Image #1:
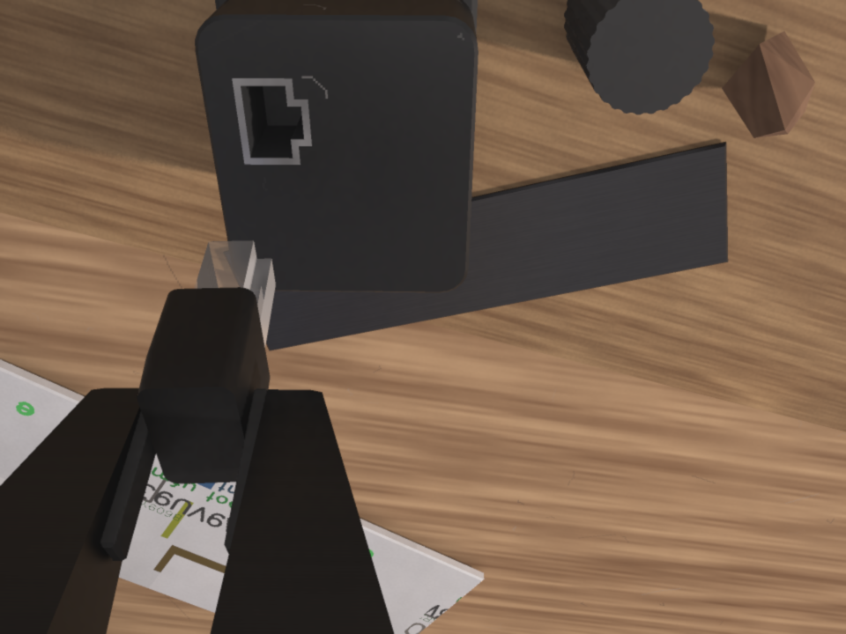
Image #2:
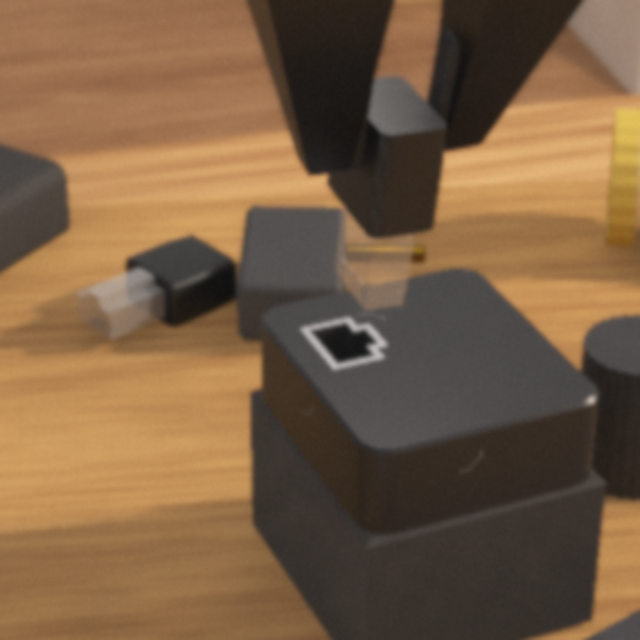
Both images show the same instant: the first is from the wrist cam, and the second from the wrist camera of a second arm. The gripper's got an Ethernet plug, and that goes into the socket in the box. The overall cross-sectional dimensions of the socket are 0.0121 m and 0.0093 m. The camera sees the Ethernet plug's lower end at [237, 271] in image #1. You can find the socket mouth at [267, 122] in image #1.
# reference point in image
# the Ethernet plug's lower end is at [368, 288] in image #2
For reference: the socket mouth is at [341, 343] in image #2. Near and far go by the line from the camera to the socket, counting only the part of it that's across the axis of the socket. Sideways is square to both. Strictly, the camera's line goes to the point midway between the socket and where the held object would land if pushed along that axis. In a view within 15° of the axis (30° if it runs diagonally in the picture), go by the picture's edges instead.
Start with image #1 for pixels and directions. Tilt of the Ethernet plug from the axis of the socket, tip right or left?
Left
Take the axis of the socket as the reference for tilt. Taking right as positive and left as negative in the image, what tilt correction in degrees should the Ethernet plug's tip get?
5.7°
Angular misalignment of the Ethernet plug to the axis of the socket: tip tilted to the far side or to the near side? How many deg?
Near side, 2.5°
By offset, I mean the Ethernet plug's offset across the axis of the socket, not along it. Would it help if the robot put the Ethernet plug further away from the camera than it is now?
No
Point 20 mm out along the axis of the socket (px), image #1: [240, 174]
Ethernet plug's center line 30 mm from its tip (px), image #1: [202, 419]
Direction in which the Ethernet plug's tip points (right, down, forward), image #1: [-0.05, -0.64, 0.77]
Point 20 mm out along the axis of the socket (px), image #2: [342, 240]
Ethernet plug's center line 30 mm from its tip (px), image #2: [390, 121]
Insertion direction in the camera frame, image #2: [-0.01, 0.83, 0.55]
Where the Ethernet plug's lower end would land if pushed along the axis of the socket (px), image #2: [366, 393]
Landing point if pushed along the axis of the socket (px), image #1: [262, 212]
